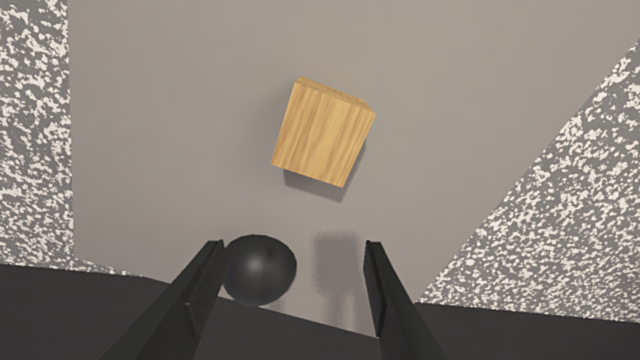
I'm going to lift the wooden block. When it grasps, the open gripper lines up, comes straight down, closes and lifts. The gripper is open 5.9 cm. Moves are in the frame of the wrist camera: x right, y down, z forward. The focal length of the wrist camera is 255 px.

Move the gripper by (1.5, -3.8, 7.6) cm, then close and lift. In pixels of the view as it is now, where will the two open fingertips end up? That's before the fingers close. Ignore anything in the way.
(284, 171) and (366, 172)

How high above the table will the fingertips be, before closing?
1.9 cm

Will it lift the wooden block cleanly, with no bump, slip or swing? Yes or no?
No
